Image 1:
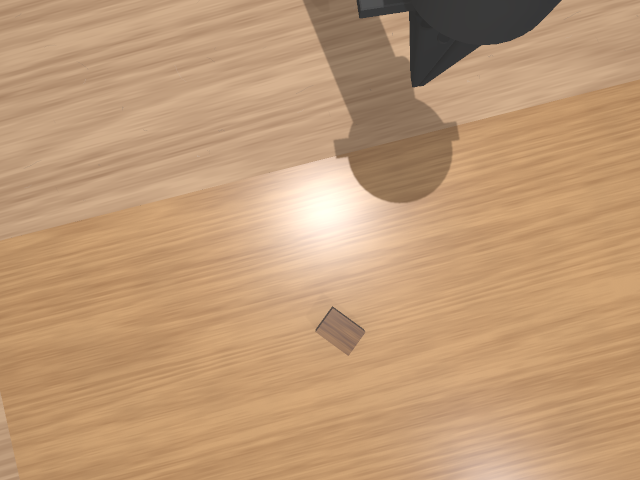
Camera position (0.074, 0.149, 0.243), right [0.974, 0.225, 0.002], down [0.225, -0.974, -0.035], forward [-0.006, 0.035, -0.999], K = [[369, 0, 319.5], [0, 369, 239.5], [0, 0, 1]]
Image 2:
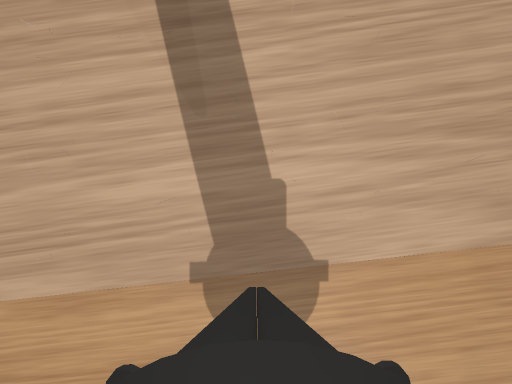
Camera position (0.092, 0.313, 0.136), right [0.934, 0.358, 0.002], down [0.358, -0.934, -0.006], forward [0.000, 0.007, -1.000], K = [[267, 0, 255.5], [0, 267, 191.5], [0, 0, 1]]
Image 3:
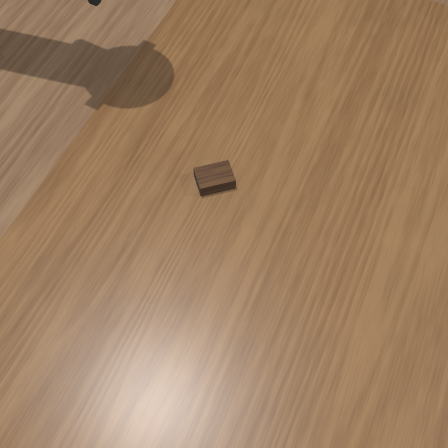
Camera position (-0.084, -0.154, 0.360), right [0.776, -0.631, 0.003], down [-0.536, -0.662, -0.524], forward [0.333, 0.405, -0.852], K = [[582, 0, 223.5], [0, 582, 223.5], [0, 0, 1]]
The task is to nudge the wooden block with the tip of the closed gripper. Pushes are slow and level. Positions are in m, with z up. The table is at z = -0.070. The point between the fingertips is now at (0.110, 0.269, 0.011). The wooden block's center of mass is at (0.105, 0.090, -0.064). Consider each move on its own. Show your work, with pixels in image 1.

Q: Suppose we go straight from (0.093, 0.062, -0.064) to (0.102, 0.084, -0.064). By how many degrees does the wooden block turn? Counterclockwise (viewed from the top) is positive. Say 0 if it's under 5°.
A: Center of mass: (340, 330)
Path: (318, 360) to (335, 337)
The line of the push goes through the center of mass.
That leaves almost no lever to turn it.
Answer: 0

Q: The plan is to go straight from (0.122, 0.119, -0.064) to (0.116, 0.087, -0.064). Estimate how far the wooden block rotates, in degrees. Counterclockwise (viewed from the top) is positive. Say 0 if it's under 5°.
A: Center of mass: (340, 330)
Path: (367, 300) to (352, 337)
Looking along the push, its line passes 0.012 m left of the center of mass.
Pushing on the left turns it clockwise.
Answer: -41

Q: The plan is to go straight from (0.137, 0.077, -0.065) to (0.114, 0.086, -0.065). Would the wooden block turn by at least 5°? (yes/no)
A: Center of mass: (340, 330)
Path: (374, 355) to (349, 337)
The line of the push goes through the center of mass.
That leaves almost no lever to turn it.
Answer: no

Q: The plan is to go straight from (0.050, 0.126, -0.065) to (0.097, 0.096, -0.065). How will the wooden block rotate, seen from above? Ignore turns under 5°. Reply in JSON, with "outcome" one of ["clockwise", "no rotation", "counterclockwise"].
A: Center of mass: (340, 330)
Path: (285, 272) to (332, 321)
The line of the push goes through the center of mass.
That leaves almost no lever to turn it.
Answer: {"outcome": "no rotation"}

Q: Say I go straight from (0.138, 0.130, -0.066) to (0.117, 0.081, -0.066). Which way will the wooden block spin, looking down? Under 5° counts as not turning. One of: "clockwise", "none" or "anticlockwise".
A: Center of mass: (340, 330)
Path: (389, 292) to (352, 344)
Looking along the push, its line passes 0.015 m left of the center of mass.
Pushing on the left turns it clockwise.
Answer: clockwise

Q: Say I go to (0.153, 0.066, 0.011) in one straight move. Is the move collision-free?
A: Path of the gripper's tip: (416, 81) to (413, 413)
Height above the table: 0.081 m to 0.081 m
Nothing is in the way.
Answer: Yes.

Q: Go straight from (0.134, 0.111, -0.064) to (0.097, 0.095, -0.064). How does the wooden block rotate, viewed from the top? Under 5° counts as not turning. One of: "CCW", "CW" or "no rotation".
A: Center of mass: (340, 330)
Path: (380, 314) to (332, 322)
Looking along the push, its line passes 0.007 m right of the center of mass.
Pushing on the right turns it counterclockwise.
Answer: CCW

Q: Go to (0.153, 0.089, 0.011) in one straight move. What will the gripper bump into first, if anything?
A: Path of the gripper's tip: (416, 81) to (422, 375)
Height above the table: 0.081 m to 0.081 m
Nothing is in the way.
Answer: Nothing
